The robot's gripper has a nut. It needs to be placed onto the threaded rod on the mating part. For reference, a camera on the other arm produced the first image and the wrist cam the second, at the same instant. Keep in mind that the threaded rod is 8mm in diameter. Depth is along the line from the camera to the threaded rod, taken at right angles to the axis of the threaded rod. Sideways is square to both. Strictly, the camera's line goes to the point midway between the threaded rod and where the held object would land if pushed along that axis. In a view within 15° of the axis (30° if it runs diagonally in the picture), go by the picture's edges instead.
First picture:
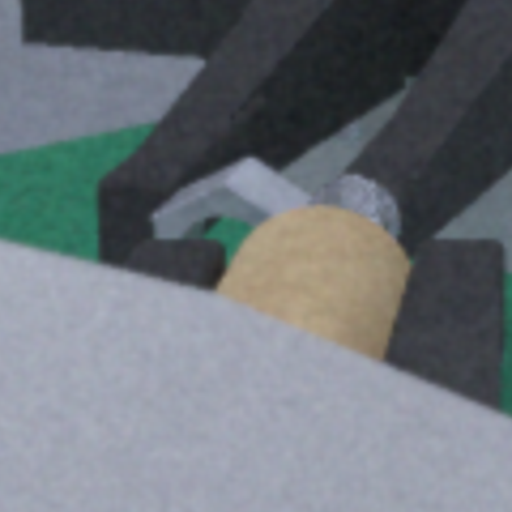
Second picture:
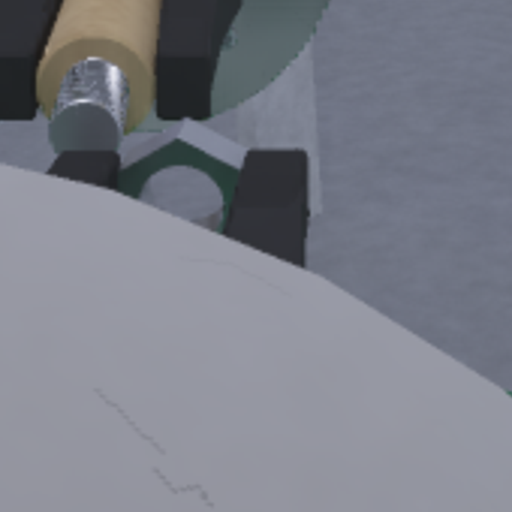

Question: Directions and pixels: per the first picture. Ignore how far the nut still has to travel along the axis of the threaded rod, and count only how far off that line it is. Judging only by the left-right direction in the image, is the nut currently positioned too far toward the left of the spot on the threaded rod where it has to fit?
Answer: Yes

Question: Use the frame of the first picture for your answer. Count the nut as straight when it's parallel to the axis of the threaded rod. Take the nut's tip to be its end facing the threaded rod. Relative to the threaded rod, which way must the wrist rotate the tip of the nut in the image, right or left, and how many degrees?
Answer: Right, 7 degrees

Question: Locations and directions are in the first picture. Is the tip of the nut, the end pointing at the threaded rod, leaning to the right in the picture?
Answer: No

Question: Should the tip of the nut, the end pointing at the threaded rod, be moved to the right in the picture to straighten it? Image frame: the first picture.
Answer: Yes

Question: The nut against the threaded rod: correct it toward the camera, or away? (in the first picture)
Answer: toward the camera

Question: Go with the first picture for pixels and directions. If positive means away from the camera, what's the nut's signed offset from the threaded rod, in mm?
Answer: +9 mm
